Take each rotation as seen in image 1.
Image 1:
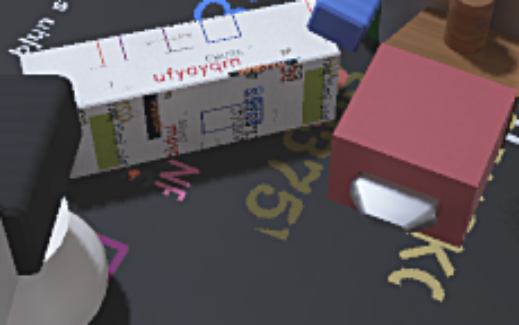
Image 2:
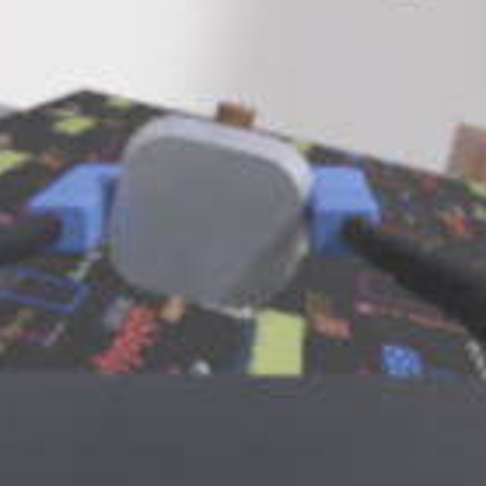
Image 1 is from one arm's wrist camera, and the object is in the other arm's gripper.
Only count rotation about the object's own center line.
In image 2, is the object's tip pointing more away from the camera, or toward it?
Away
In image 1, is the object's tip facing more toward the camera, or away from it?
Toward
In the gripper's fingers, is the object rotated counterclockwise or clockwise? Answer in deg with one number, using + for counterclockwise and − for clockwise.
13
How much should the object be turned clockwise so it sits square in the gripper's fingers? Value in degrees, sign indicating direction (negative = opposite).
13
